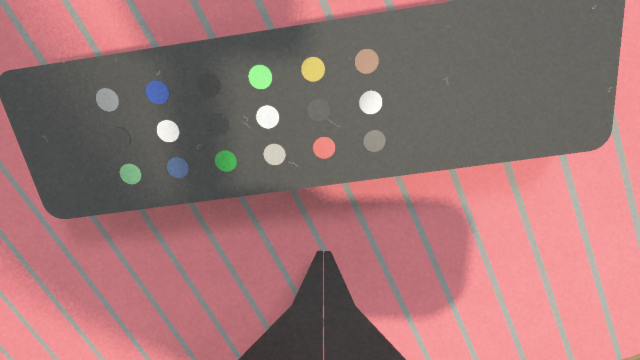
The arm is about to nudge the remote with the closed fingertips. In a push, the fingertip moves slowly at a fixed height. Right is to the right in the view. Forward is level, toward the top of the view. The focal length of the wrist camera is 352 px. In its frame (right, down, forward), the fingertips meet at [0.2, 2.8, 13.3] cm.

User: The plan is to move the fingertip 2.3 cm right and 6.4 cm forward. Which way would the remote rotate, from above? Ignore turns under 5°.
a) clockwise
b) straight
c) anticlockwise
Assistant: c

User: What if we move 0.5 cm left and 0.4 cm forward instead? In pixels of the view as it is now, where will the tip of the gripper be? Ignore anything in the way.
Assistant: [311, 243]

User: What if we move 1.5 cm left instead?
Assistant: [285, 254]

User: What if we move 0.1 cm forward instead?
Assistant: [323, 251]
